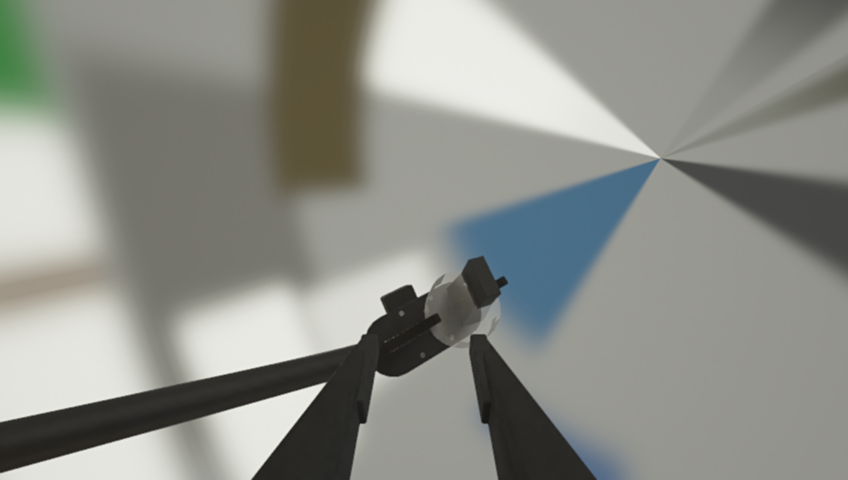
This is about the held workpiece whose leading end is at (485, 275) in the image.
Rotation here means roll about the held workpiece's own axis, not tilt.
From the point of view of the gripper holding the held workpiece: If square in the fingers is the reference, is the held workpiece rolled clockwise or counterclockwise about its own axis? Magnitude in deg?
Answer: 11 deg counterclockwise
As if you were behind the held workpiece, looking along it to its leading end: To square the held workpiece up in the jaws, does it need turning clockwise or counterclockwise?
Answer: Clockwise
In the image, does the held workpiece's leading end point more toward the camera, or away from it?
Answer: Toward
